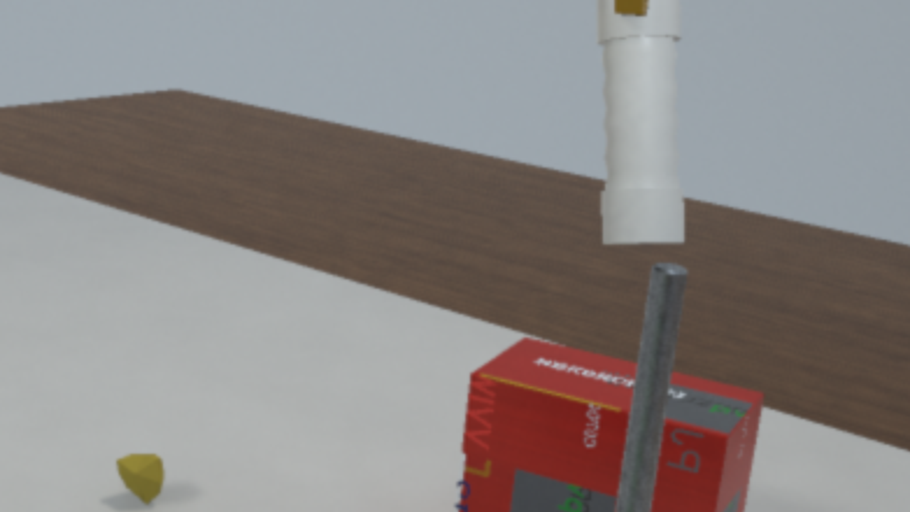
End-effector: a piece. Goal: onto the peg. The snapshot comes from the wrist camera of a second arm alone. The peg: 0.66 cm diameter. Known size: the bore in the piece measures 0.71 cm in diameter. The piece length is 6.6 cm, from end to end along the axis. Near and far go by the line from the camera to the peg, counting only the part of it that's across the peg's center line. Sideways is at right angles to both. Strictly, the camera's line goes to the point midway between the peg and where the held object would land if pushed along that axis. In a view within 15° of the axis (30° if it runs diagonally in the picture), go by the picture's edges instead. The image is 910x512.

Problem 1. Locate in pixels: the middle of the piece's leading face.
(643, 243)
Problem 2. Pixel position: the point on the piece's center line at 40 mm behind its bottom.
(638, 37)
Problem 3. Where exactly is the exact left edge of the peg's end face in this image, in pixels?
(655, 264)
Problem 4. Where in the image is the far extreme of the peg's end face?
(670, 263)
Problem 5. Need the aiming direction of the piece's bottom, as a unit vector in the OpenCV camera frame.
[0.02, 1.00, -0.02]
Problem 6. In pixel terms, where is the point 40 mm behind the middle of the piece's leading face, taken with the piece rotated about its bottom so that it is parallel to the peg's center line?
(673, 37)
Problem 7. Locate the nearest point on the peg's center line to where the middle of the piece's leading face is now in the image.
(672, 248)
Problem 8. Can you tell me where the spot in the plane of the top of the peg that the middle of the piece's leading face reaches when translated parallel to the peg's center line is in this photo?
(640, 261)
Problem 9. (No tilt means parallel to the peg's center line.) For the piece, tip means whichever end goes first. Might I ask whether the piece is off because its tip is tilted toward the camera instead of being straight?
Yes
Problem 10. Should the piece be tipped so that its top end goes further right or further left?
right
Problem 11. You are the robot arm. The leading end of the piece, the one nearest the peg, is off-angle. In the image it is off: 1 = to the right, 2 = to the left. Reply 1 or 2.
1
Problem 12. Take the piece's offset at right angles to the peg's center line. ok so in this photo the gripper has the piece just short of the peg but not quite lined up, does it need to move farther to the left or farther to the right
farther to the right
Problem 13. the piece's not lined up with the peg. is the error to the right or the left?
to the left
